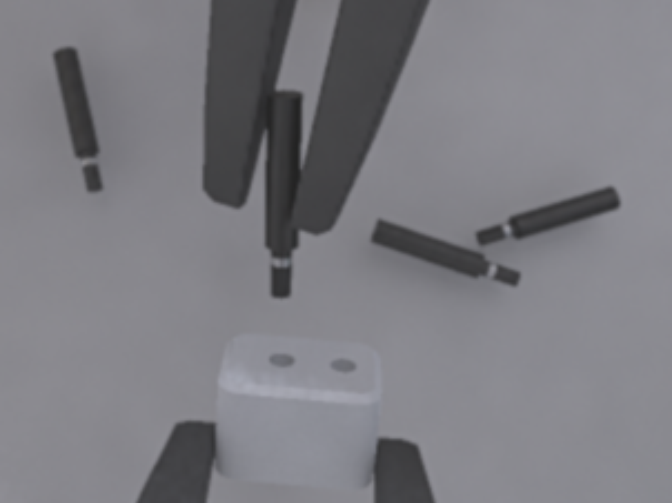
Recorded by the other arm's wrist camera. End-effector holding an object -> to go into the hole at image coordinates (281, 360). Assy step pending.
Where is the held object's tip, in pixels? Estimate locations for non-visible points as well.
[280, 294]
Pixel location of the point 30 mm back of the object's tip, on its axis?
[284, 114]
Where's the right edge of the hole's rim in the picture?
[295, 361]
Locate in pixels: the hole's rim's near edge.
[281, 366]
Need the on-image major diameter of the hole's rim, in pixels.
26 px
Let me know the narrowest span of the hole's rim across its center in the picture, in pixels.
13 px
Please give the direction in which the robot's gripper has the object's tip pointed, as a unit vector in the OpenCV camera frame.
[-0.02, 0.94, 0.34]
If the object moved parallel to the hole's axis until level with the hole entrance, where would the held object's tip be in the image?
[278, 322]
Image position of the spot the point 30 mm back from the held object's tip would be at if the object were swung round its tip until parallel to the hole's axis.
[292, 115]
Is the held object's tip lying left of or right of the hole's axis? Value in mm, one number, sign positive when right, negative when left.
-0.9
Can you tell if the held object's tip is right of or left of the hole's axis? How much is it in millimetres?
Left, 0.9 mm
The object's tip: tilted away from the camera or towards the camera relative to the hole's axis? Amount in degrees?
Towards, 1°
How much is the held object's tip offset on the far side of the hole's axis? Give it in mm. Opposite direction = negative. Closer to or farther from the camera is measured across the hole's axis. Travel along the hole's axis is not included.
12.1
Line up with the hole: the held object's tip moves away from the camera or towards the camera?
Towards
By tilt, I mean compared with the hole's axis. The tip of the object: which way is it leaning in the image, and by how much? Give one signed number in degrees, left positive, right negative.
-2°
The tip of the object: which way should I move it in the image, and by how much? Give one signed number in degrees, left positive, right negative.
2°
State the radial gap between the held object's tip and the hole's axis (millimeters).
12.1 mm
